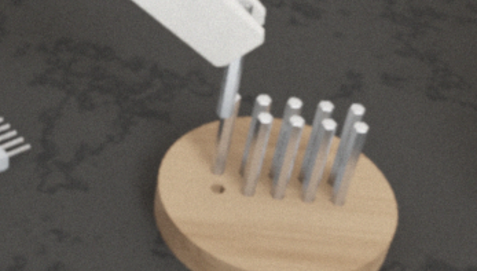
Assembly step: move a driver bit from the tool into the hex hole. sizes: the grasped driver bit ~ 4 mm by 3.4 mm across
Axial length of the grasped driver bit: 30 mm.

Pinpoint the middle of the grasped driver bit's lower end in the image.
(224, 115)
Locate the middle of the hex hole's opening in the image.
(217, 188)
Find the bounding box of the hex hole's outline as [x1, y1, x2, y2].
[209, 183, 225, 193]
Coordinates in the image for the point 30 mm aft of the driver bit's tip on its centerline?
(245, 2)
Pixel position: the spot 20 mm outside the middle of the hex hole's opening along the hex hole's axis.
(230, 130)
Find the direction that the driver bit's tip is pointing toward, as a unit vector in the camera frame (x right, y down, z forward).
[-0.06, 0.84, 0.55]
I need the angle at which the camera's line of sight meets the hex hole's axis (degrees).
48.5°
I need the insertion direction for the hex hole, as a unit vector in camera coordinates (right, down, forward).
[-0.04, 0.74, 0.68]
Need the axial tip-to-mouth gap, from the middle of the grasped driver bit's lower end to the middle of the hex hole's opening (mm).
27 mm
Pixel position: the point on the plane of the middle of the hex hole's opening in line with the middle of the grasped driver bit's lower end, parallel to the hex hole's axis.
(208, 193)
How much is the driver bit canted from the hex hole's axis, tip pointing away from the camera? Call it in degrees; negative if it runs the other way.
-9.4
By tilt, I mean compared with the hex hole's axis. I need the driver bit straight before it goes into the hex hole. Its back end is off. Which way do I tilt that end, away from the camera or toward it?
Toward the camera.
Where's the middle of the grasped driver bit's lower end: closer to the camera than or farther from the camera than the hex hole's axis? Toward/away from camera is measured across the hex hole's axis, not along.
closer
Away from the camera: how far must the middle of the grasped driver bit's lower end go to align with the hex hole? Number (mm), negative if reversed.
3
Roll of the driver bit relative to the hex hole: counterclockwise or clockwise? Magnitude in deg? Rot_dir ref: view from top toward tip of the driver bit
Hard to tell from this view: probably between 28.0° clockwise and 5.0° counterclockwise. A closer look or another angle would help.
